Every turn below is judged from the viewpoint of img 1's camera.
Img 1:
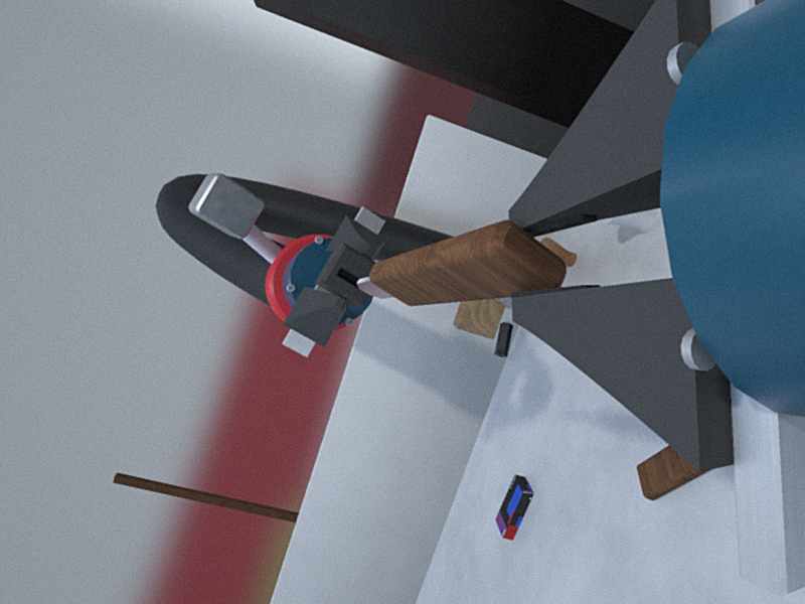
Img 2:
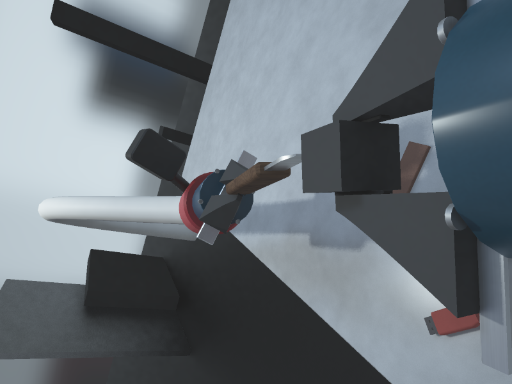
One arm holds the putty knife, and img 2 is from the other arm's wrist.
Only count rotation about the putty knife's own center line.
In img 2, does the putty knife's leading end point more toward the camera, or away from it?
toward
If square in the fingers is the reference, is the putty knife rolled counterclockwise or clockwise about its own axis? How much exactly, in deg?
31° clockwise
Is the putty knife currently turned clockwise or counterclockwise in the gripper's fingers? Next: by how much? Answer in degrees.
31° clockwise
